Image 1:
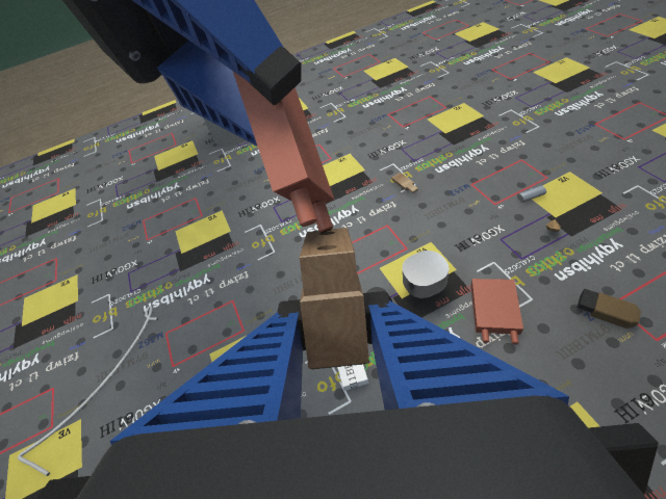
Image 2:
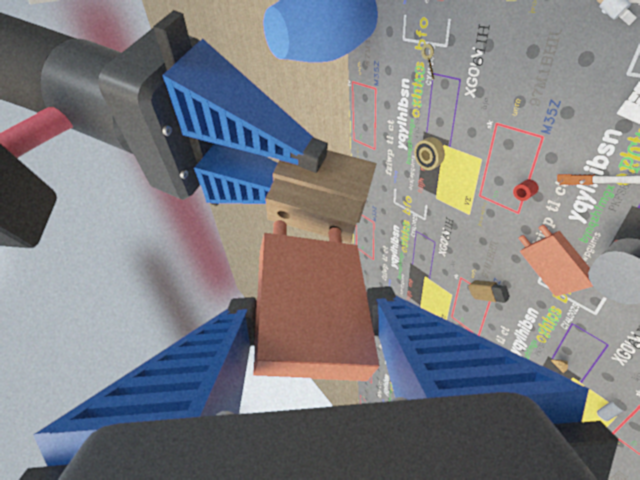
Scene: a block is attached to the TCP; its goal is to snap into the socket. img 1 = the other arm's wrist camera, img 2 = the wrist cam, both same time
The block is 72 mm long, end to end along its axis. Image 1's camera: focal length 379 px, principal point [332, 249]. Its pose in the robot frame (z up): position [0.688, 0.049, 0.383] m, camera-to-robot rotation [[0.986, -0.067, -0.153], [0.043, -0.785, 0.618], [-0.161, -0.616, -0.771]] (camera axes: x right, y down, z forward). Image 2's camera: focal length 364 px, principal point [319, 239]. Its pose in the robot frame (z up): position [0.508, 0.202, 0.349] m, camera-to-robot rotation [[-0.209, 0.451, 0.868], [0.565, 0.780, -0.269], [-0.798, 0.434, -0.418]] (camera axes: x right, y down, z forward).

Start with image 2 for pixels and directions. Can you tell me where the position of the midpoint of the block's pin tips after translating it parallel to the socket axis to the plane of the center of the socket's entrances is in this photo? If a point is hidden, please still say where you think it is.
[310, 219]

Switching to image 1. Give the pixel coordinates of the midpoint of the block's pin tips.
[318, 227]

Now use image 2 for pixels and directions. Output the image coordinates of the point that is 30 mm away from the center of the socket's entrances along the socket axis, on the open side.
[290, 274]

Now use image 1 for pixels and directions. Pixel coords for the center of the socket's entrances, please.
[326, 239]

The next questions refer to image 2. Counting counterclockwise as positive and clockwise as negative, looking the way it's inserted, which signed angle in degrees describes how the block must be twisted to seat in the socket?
9°

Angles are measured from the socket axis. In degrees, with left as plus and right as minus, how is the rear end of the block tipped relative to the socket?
-17°

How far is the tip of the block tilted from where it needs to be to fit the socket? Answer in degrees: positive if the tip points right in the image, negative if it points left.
-17°

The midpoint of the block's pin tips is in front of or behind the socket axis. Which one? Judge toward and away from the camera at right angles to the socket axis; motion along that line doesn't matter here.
In front

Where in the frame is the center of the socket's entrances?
[309, 222]

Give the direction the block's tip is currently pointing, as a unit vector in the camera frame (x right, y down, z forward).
[-0.06, -0.73, 0.68]

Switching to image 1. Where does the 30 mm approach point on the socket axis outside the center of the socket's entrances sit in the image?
[318, 160]

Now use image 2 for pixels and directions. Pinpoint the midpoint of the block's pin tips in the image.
[307, 227]

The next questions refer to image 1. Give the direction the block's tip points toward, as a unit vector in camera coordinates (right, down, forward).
[0.32, 0.94, -0.11]

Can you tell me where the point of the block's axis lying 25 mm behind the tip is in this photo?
[298, 168]

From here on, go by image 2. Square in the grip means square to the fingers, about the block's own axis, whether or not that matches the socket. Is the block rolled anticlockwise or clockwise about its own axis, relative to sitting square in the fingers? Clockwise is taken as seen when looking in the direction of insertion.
Clockwise

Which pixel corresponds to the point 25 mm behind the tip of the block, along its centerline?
[310, 267]

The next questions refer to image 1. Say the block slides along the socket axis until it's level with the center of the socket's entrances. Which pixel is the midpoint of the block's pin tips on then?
[320, 240]

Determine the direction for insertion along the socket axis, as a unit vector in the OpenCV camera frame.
[0.10, 0.97, 0.23]

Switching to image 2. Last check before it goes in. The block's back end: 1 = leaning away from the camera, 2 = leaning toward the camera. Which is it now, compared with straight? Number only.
2

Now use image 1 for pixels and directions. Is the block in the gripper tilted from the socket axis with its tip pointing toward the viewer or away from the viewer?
Toward

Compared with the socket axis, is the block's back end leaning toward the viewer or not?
No

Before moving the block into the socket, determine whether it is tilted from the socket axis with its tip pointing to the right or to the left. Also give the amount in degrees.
Right, 13°

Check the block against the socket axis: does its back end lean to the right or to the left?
Left
